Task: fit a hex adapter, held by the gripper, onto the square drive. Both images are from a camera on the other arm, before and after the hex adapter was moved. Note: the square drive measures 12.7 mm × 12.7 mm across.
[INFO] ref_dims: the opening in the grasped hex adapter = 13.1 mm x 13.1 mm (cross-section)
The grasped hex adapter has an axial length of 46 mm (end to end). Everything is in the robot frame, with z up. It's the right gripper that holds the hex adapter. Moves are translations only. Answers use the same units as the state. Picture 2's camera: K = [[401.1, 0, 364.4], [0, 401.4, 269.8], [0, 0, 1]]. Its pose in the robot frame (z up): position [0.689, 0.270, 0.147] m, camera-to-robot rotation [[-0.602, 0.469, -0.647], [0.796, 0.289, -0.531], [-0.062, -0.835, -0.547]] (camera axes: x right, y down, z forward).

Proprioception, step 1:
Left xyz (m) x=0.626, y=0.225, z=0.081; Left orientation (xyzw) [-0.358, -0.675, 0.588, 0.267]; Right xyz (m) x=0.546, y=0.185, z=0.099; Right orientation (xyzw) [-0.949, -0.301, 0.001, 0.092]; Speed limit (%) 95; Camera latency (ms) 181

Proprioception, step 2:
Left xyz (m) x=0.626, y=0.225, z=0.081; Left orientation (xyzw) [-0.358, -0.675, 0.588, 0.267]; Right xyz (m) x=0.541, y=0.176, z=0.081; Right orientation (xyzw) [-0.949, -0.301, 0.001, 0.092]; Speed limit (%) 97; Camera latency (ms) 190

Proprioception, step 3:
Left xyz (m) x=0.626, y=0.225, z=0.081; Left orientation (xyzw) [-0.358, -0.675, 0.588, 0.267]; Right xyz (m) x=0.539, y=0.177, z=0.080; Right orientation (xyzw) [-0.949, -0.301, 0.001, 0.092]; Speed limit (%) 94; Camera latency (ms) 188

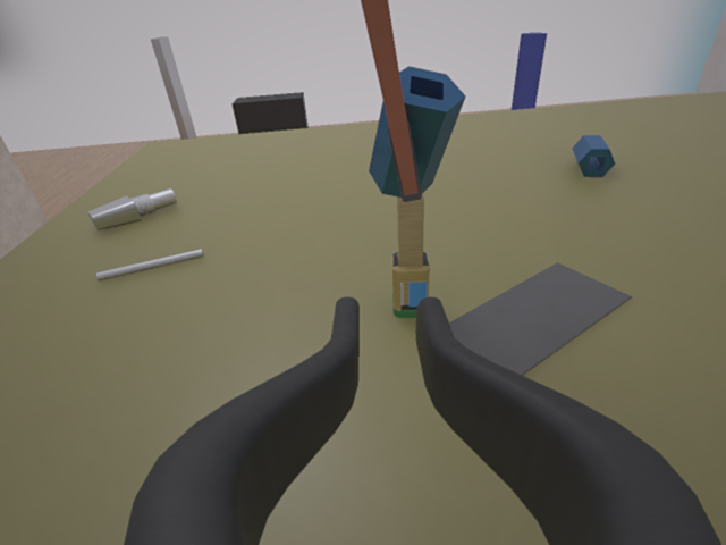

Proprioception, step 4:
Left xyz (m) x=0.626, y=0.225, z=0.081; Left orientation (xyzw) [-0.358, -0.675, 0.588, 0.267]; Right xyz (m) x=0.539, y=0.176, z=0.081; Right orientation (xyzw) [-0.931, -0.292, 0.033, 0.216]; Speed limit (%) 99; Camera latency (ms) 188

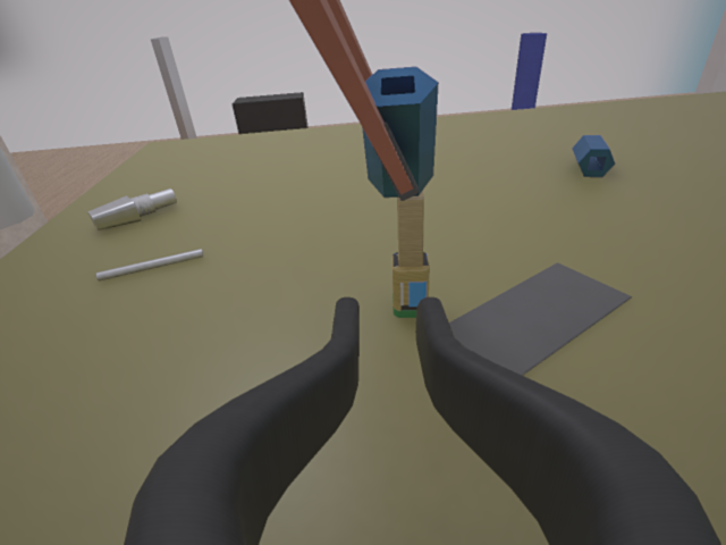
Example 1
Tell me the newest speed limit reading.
99%
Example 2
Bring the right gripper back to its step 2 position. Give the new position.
x=0.541, y=0.176, z=0.081
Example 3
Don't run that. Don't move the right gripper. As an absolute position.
x=0.539, y=0.176, z=0.081
